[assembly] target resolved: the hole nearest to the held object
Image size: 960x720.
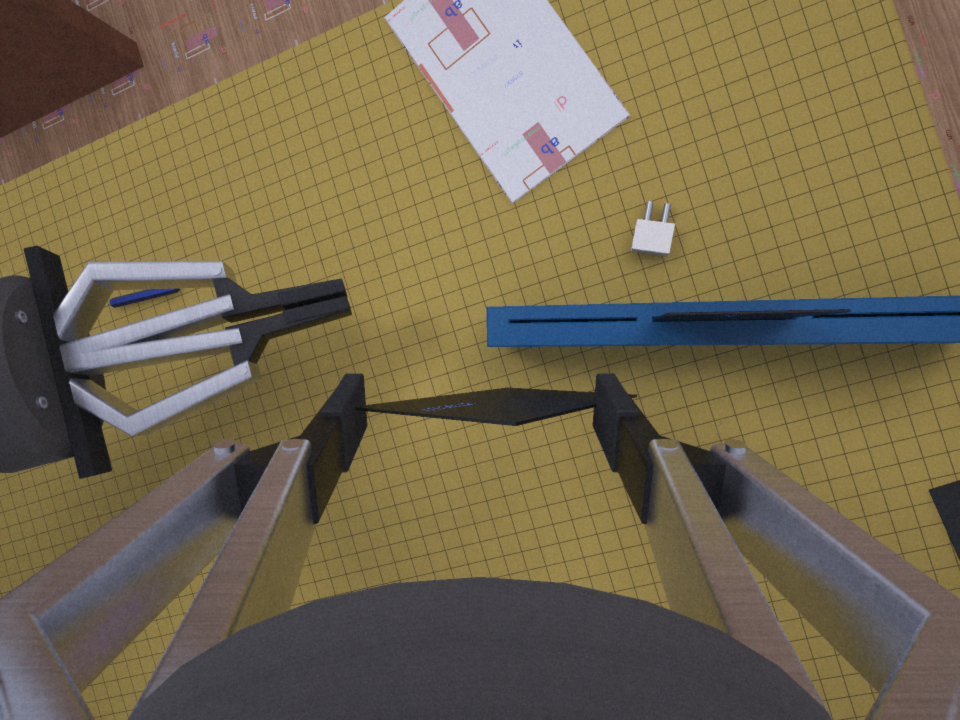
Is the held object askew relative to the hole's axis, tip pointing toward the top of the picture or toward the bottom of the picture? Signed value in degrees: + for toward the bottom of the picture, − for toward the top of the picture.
0
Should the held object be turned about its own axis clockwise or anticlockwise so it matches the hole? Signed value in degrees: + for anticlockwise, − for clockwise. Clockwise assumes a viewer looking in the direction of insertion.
1
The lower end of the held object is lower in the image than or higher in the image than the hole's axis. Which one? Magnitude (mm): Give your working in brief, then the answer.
Tip at (568, 391), hole at (571, 320)
Gap along the axis ≈ 28.7 mm
Pushed straight in, it lands at (571, 385)
Its miss has a component of 65.2 px toward the bottom of the picture
Scale that way ≈ 2.31 px/mm
Offset = 65.2 / 2.31 = 28.2 mm
So: 28.2 mm lower
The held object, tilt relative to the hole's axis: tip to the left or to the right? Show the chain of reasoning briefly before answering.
Tip at (568, 391)
50 mm back along its center line: (499, 403)
If it were straight, that would be at (558, 407)
The difference has a component of 61.1 px to the left
At about 3.28 px/mm, that's 61.1 / 3.28 = 18.6 mm
Its rear end leans asin(18.6 / 50) = 22° that way, so its tip points to the right
So: right
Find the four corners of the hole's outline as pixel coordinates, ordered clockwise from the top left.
(511, 320), (633, 318), (633, 320), (511, 323)
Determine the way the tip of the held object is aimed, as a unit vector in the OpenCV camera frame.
[0.56, -0.02, 0.83]
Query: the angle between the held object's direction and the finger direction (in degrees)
38
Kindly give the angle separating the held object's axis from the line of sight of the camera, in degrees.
25
